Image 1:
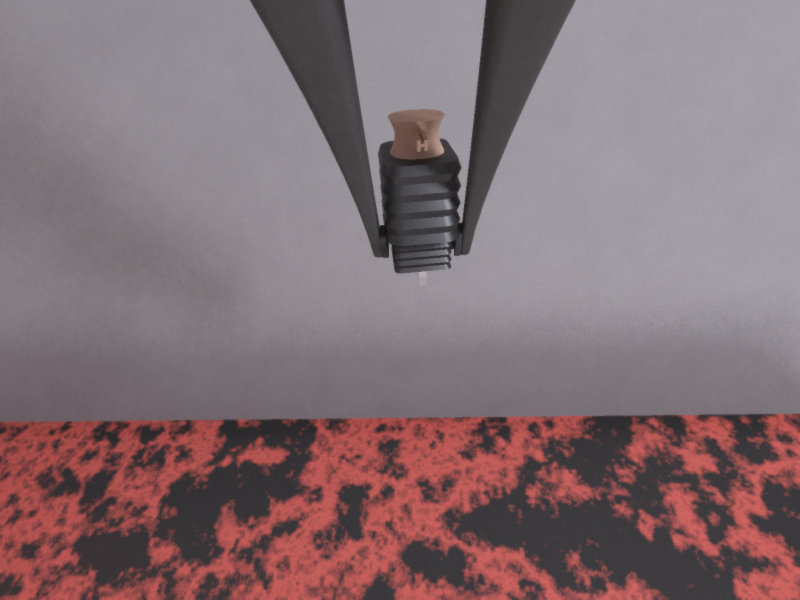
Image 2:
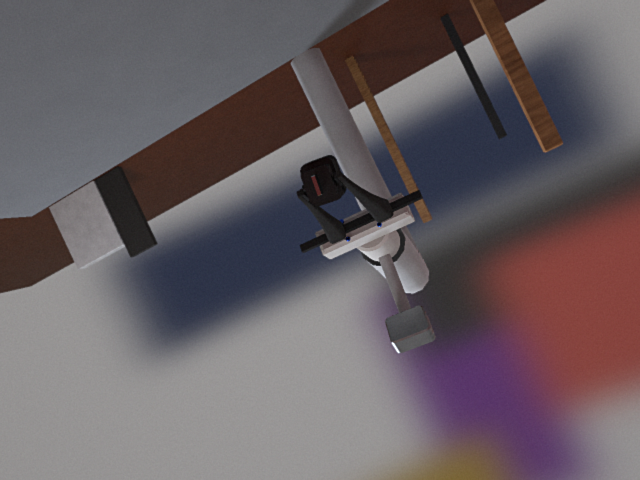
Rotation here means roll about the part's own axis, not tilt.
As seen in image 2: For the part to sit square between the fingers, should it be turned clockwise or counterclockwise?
counterclockwise
